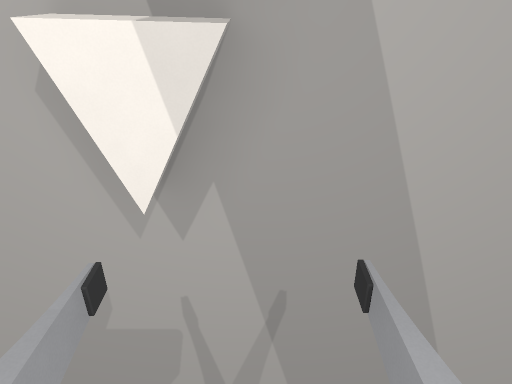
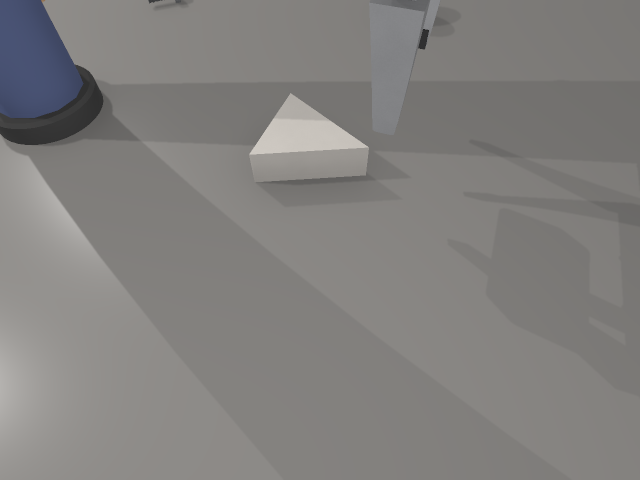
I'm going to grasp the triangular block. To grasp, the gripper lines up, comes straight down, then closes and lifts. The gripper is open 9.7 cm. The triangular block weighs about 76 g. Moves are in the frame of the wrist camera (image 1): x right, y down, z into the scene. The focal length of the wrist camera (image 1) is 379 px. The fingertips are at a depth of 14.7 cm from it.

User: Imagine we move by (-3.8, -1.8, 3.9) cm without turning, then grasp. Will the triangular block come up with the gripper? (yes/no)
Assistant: no

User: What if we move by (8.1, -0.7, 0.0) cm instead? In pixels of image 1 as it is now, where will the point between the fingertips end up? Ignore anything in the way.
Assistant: (440, 256)

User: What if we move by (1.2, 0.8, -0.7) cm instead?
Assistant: (260, 299)

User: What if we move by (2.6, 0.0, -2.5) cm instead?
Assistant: (306, 290)

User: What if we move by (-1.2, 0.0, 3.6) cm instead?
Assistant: (209, 257)

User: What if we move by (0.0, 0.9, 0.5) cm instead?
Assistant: (231, 293)

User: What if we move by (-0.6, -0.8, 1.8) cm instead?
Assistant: (219, 246)

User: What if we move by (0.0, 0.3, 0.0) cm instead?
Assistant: (230, 282)
